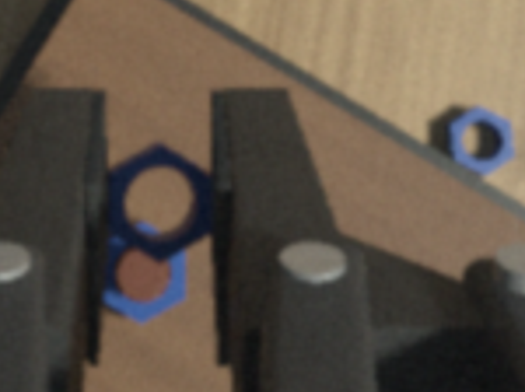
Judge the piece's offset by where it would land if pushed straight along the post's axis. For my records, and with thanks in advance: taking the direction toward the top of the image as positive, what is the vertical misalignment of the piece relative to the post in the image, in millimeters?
+8.2 mm
